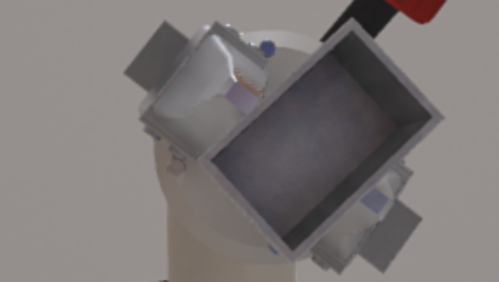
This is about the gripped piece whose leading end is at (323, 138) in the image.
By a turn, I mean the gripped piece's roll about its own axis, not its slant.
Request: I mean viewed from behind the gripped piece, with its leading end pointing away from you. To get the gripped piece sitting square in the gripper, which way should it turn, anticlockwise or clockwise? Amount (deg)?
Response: 10.3° clockwise

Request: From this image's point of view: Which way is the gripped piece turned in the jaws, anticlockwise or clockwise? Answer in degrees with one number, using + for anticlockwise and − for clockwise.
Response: -10.3

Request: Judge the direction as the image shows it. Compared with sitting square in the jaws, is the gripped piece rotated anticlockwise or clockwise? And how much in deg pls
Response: 10.3° clockwise
